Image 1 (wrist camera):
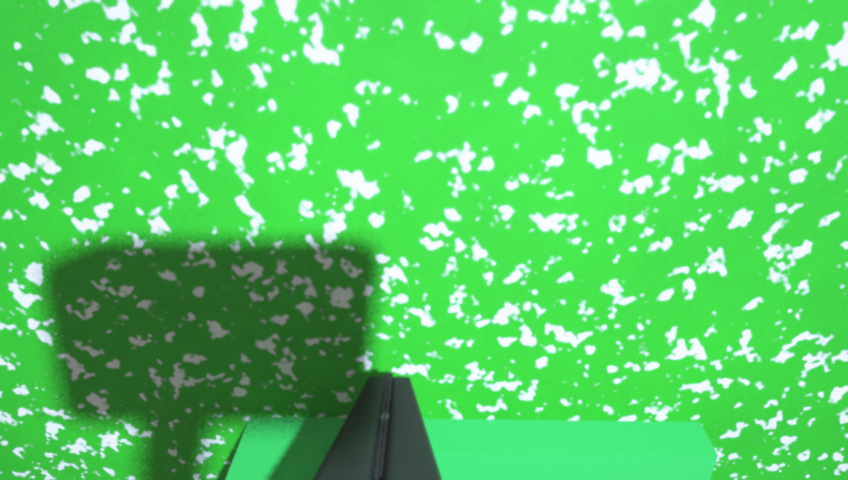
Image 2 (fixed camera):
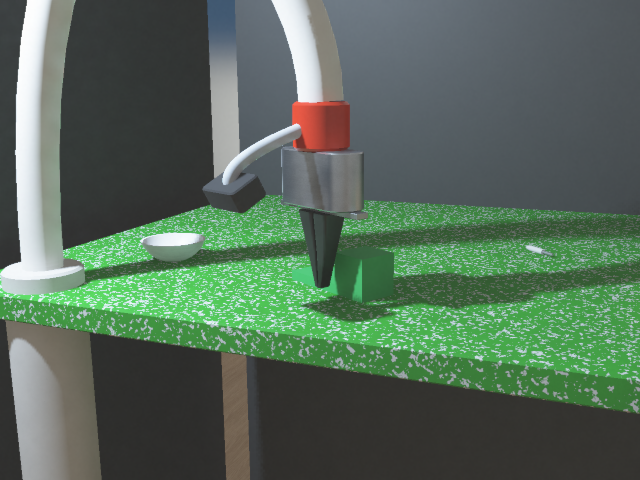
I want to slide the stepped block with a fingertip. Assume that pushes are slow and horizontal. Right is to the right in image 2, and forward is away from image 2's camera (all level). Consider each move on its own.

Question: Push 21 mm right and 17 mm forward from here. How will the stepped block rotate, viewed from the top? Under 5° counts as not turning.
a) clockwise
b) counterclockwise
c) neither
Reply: c

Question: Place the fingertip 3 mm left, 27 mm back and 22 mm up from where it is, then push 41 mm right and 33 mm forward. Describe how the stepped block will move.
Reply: It slides, and turns counterclockwise by about 15° (seen from above).

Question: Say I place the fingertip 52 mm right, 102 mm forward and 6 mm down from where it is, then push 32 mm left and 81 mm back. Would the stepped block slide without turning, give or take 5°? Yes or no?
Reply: No

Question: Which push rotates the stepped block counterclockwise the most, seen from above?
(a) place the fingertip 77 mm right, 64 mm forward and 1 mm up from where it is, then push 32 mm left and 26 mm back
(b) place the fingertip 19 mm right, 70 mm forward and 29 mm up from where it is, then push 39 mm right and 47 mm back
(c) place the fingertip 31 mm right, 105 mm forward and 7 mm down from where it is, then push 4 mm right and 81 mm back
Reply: (c)

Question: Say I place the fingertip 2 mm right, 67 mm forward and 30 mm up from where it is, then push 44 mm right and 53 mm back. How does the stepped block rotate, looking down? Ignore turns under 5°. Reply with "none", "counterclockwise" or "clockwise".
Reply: none

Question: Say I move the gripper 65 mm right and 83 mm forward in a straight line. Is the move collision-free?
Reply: No.

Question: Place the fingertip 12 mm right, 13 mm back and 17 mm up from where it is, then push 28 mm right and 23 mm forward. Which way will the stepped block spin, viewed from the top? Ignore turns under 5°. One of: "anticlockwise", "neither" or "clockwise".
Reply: anticlockwise

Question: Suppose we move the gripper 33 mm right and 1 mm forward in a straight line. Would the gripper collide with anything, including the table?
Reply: Yes.

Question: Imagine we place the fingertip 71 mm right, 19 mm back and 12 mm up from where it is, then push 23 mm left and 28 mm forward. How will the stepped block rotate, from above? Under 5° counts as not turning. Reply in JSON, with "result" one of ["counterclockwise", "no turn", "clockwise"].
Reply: {"result": "no turn"}

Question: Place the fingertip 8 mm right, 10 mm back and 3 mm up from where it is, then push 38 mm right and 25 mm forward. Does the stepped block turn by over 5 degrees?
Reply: Yes
